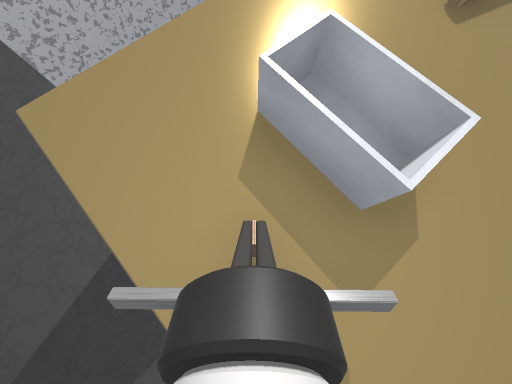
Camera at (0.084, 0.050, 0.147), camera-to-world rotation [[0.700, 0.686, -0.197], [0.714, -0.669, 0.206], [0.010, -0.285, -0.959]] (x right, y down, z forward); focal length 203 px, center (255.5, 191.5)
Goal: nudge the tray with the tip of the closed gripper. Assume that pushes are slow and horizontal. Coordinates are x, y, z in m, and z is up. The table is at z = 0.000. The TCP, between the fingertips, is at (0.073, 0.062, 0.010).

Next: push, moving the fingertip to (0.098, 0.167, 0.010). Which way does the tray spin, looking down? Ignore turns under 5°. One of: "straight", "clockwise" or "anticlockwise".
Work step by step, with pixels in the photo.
The push goes from (254, 226) to (377, 152).
In the photo, it goes mostly right.
The center of mass is at (343, 117). Projected to the push's height, it's at (337, 126).
The push's line passes below the center of mass.
Pushing right, below the center of mass, turns it counterclockwise.
Answer: anticlockwise

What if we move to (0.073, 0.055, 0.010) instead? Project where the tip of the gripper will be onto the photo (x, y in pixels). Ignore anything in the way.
(246, 233)
